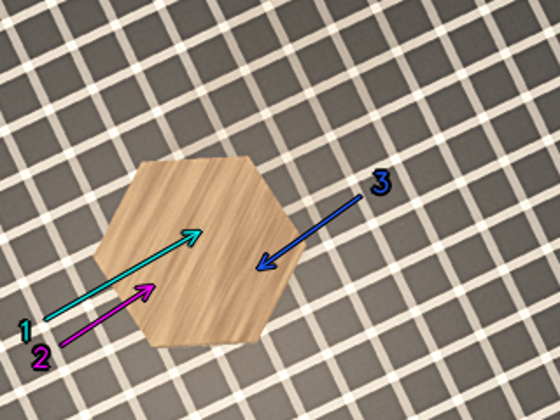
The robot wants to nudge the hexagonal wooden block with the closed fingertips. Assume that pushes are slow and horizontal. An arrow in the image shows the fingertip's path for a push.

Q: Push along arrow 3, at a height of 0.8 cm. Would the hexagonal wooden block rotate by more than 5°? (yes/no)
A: yes
